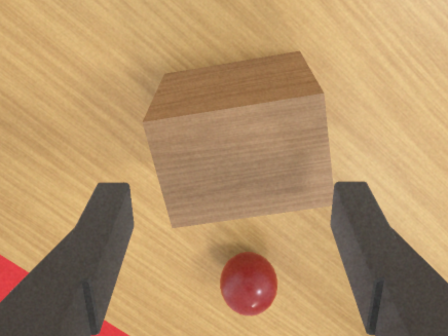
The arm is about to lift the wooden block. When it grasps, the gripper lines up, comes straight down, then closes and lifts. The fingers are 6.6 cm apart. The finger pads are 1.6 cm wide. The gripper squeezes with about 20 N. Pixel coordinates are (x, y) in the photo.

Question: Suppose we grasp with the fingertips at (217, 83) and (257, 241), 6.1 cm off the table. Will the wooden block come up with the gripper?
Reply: No
